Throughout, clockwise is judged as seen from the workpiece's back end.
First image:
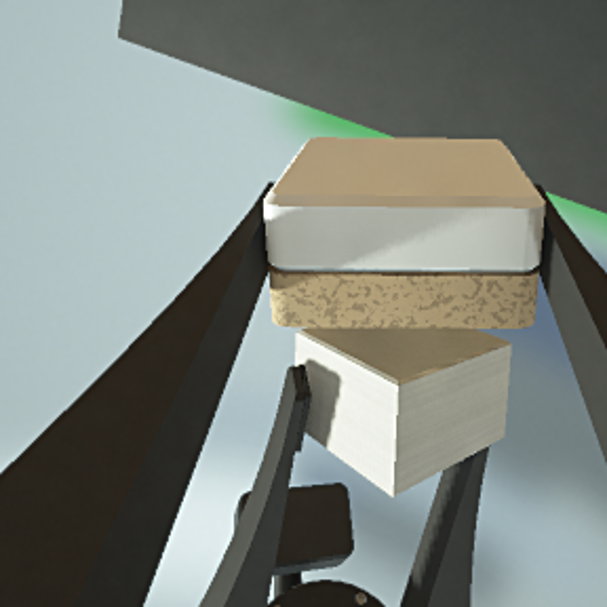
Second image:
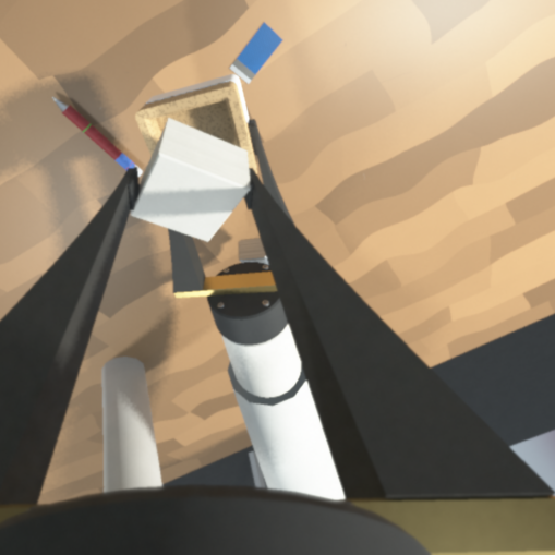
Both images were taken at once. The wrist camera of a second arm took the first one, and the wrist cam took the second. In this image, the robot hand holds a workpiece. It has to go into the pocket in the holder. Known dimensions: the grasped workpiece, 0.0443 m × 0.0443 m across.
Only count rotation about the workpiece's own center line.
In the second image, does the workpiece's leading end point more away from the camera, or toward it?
Away
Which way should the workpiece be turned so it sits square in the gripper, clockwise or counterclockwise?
Counterclockwise
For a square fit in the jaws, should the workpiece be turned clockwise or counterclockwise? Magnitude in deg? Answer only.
Counterclockwise, 24°
